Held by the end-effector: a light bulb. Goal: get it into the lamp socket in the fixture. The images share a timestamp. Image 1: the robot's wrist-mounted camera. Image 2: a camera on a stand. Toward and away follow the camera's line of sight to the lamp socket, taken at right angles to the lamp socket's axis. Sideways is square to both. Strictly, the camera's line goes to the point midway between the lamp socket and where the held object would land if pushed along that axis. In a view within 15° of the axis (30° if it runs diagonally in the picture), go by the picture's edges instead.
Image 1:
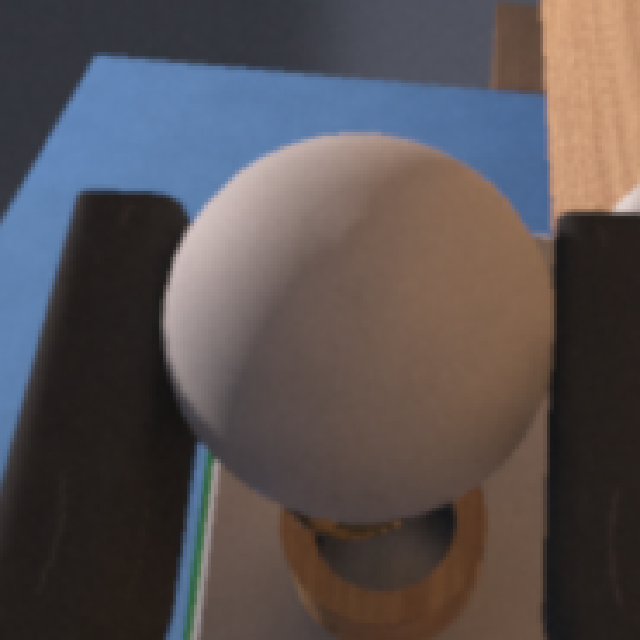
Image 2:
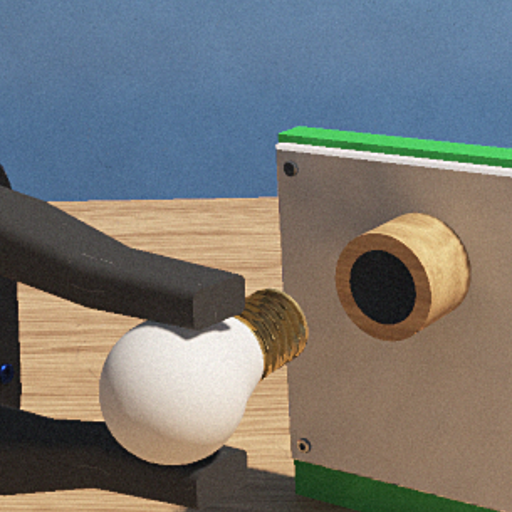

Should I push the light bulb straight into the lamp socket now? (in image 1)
Not yet. Tilt the light bulb's rear end 4.5° to the left, pivoting on its leading end. Shift the light bulb 2 mm to the right and 4 mm toward the top of the picture. Then guide it straight in.
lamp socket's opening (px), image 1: (385, 521)
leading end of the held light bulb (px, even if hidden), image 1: (350, 462)
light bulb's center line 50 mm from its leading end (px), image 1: (374, 248)
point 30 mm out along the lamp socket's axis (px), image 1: (379, 447)
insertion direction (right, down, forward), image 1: [-0.14, 0.35, 0.92]
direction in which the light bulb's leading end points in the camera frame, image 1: [-0.21, 0.33, 0.92]
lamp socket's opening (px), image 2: (382, 287)
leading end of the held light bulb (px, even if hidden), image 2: (278, 322)
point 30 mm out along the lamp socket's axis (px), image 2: (310, 326)
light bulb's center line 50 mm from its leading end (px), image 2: (125, 420)
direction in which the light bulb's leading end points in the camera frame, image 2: [0.57, -0.29, 0.77]
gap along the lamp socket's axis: 36 mm
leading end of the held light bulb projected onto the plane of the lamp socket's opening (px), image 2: (367, 275)
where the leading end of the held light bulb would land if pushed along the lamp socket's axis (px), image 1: (363, 550)
